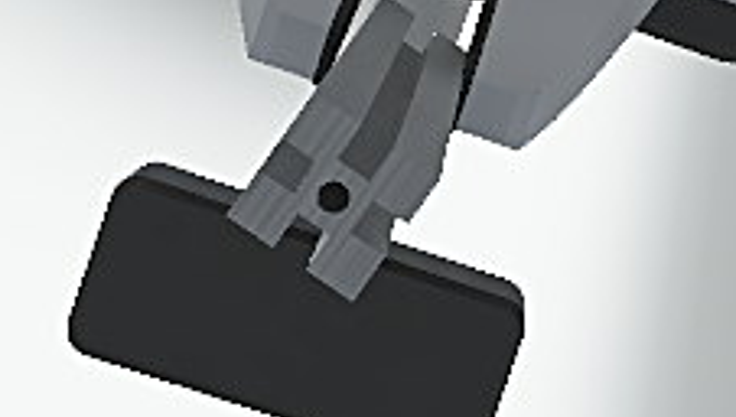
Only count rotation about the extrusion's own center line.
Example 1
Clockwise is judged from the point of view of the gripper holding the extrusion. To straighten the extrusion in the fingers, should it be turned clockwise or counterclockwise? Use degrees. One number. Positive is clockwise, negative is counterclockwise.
16.1
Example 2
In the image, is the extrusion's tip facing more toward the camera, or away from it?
toward
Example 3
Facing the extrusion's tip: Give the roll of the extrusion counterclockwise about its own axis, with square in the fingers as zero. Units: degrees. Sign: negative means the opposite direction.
-16.1
